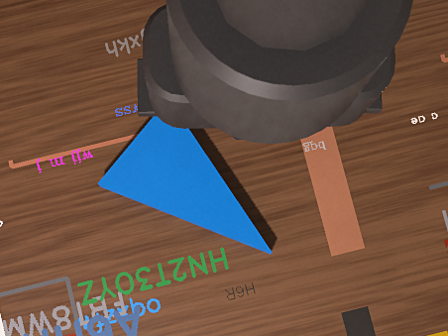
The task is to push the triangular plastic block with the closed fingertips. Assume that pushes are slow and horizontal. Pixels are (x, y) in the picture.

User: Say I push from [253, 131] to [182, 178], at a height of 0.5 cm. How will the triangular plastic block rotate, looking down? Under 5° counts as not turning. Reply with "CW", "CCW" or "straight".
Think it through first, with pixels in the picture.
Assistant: In the picture, it goes mostly left.
The center of mass is at [179, 179].
The push's line passes through the center of mass.
Pushing left, through the center of mass, slides it with almost no turn.
Answer: straight
